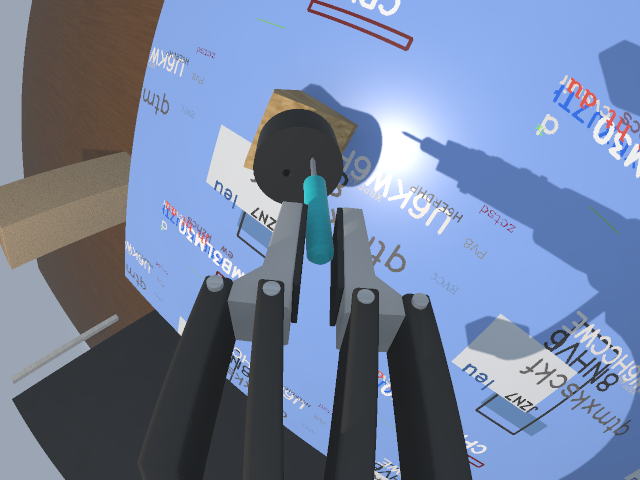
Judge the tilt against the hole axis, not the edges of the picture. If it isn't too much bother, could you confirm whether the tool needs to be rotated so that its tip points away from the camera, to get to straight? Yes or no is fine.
Yes
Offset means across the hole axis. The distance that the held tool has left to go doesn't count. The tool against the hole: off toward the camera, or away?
toward the camera
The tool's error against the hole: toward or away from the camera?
Toward
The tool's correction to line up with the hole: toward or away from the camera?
Away
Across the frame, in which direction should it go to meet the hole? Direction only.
left
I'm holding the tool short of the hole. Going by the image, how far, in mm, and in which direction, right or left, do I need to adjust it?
14.2 mm, left
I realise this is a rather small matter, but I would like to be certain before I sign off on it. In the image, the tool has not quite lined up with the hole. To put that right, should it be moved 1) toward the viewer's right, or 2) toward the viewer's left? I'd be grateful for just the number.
2
